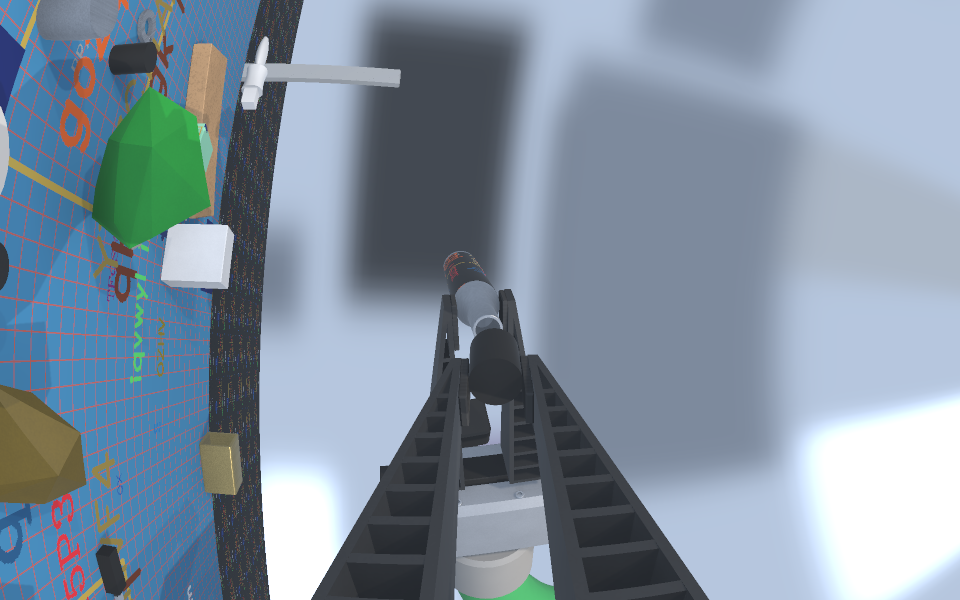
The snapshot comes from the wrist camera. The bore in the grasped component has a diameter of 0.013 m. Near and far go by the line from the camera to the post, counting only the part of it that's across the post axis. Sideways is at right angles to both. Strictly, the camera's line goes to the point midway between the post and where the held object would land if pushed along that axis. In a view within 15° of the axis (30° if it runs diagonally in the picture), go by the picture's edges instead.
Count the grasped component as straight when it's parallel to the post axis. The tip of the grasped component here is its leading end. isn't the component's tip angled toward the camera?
yes
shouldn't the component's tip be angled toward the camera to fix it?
no
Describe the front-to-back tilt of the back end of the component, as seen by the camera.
Leaning away from the camera
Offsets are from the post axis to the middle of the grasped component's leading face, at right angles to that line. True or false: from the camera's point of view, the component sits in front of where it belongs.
True
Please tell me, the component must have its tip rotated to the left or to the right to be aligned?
To the left.
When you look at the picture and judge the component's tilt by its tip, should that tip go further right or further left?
The tip should go further left.
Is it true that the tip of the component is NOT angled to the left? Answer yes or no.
yes
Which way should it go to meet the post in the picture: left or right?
Right
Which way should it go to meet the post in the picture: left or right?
Right
